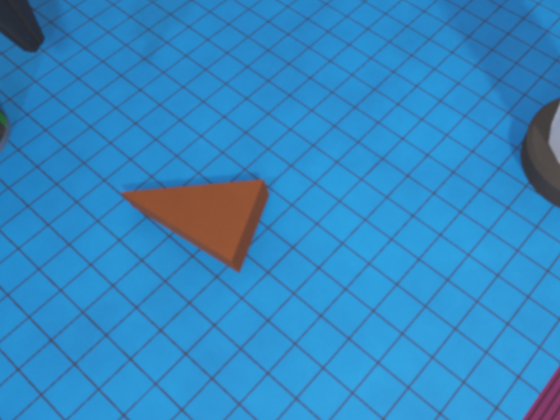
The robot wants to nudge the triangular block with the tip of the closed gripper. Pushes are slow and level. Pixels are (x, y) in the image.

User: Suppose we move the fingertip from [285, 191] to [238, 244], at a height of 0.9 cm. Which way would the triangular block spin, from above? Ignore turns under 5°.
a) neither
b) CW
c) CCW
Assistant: b
